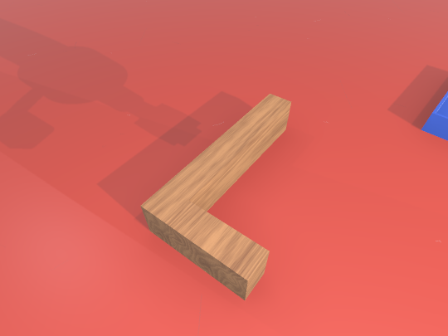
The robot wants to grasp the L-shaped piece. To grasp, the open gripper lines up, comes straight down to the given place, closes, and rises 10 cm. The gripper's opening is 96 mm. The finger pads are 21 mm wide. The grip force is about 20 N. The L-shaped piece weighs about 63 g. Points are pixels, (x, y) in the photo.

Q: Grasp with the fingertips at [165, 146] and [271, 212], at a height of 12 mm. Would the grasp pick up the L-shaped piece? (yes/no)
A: yes
